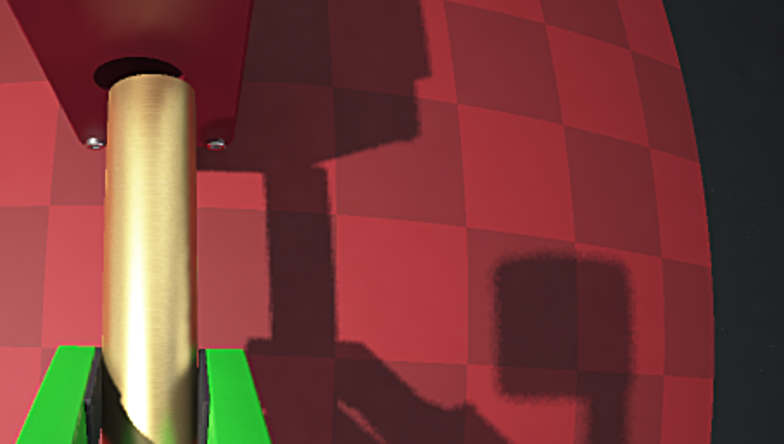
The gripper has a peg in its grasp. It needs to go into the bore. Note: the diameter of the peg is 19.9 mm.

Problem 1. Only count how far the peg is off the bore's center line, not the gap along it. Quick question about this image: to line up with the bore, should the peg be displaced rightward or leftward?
It should be displaced leftward.

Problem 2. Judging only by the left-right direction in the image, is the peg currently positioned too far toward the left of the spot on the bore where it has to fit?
No

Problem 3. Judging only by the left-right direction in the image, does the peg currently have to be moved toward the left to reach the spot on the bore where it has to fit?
Yes

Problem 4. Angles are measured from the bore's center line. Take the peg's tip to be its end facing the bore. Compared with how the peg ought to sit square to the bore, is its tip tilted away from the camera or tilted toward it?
Away from the camera

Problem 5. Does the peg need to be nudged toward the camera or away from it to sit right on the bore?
Away from it

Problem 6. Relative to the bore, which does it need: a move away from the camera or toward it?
away
